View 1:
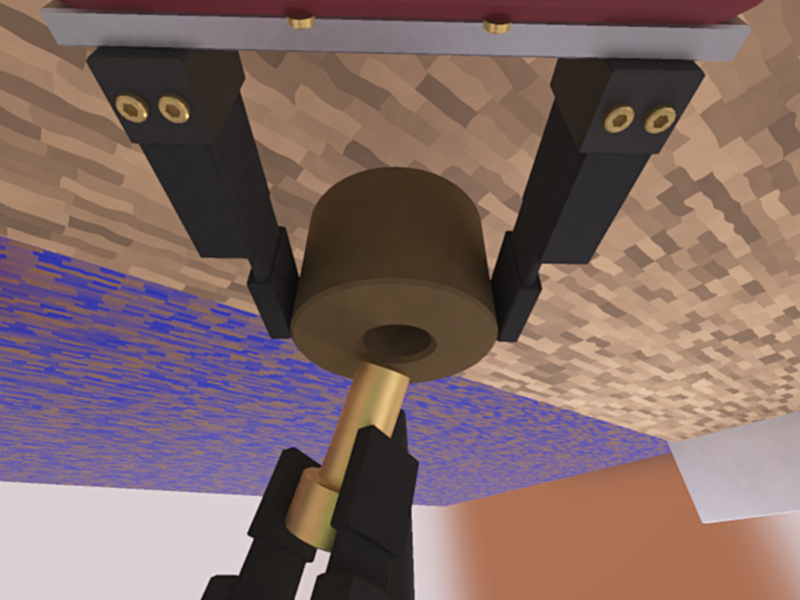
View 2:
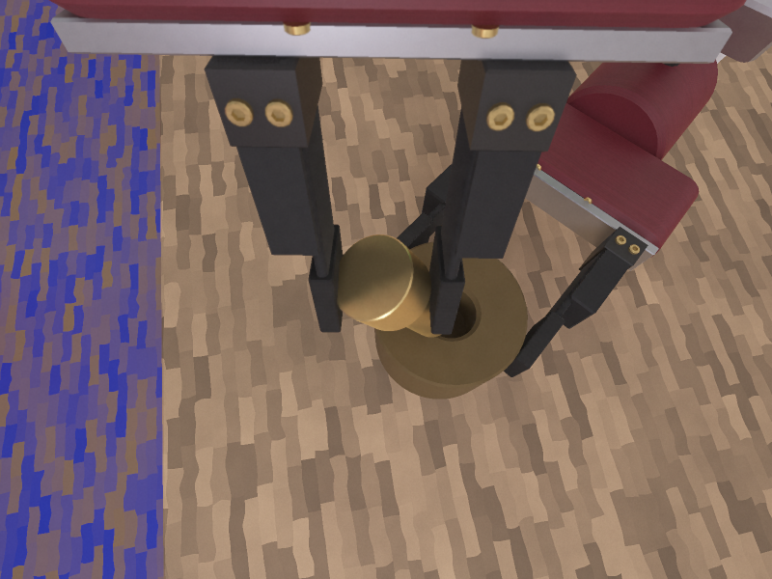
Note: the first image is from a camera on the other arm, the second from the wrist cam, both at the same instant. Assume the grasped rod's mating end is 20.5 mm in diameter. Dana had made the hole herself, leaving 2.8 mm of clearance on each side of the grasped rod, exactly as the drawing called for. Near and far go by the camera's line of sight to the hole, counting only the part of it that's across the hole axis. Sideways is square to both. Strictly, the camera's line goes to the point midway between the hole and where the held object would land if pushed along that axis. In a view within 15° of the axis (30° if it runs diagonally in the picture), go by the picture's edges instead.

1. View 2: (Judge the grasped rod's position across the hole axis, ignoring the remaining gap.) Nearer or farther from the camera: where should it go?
farther

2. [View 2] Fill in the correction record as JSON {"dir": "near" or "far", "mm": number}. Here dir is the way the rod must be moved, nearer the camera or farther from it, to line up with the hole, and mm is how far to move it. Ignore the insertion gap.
{"dir": "far", "mm": 7}

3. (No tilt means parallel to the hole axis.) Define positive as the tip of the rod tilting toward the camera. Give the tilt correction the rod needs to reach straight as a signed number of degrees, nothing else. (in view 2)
15.0

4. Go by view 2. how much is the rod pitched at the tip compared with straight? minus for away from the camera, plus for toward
-15.0°

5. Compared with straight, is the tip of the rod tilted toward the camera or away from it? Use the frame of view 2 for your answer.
The tip is tilted 15.0° away from the camera.

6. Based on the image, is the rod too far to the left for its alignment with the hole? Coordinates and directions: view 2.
Yes

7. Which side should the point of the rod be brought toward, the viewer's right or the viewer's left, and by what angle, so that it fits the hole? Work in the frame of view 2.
The viewer's left, 23.0°

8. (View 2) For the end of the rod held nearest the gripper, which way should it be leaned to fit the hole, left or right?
right

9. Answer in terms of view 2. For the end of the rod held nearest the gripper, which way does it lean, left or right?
left
